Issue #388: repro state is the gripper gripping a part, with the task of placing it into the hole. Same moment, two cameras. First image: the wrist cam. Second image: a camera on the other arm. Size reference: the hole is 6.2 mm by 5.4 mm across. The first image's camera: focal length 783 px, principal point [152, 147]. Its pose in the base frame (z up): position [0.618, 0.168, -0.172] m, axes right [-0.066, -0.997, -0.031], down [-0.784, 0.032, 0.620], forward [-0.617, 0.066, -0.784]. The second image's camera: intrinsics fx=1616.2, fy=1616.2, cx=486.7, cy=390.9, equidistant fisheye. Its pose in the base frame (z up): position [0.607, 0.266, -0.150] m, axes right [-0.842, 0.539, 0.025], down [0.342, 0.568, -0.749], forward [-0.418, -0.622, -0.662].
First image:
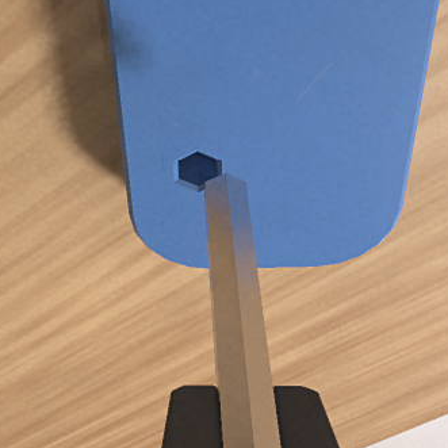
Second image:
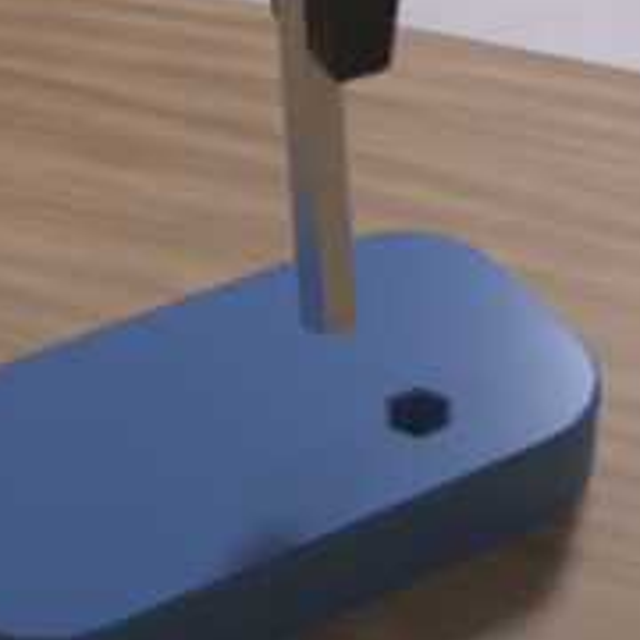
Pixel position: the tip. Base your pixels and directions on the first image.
[224, 189]

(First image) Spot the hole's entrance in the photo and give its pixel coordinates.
[197, 171]

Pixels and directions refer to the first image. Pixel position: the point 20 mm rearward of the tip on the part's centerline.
[237, 323]

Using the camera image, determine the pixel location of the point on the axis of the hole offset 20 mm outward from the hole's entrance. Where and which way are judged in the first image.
[200, 283]

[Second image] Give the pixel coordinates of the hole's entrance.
[417, 412]

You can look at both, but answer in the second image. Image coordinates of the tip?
[329, 321]

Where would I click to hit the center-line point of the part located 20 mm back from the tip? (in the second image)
[316, 130]

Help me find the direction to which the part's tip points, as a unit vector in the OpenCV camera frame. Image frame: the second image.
[-0.01, 0.76, 0.65]

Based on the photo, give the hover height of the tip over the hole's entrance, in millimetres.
12

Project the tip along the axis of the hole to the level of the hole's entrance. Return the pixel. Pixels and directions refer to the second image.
[334, 419]

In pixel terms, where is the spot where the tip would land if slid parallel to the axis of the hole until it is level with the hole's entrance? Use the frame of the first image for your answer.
[221, 128]

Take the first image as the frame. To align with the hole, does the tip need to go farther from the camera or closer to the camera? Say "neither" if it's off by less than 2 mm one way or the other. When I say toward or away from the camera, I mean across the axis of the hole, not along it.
farther

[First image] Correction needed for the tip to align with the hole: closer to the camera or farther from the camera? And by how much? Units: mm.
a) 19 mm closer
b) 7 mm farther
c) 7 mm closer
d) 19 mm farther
b

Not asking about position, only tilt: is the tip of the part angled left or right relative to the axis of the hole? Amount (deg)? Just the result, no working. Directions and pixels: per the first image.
1 degree left

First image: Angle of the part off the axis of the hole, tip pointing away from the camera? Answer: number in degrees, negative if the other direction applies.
0

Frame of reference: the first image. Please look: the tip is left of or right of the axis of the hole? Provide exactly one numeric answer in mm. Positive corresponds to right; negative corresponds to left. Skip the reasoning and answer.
3

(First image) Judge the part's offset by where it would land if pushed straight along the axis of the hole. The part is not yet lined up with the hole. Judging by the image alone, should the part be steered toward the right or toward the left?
Toward the left

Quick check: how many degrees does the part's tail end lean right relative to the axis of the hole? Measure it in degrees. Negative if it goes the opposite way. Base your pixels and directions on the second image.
-1
